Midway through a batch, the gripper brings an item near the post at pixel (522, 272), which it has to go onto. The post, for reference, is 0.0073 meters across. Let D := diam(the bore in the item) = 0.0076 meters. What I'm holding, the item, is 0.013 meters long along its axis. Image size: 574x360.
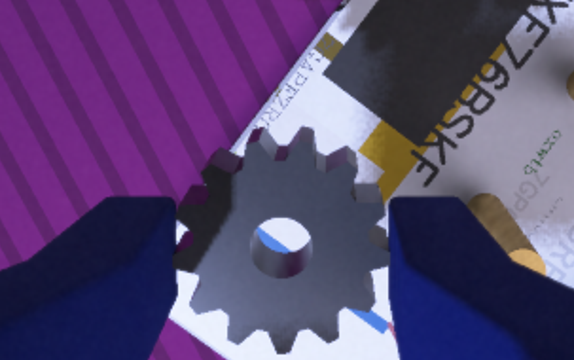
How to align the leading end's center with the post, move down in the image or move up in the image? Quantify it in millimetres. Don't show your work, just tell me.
Down, 13 mm
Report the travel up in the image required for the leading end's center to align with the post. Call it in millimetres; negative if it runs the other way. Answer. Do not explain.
-13
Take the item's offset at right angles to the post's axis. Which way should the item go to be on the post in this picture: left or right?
right
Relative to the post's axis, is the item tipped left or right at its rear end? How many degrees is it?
0°
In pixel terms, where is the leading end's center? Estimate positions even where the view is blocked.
[285, 224]
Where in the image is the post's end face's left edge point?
[498, 272]
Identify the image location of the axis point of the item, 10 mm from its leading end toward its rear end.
[281, 243]
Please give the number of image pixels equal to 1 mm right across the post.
6.6
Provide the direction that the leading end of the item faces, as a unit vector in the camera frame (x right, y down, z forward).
[0.00, -0.17, 0.99]
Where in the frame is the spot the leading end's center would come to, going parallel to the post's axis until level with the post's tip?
[290, 191]
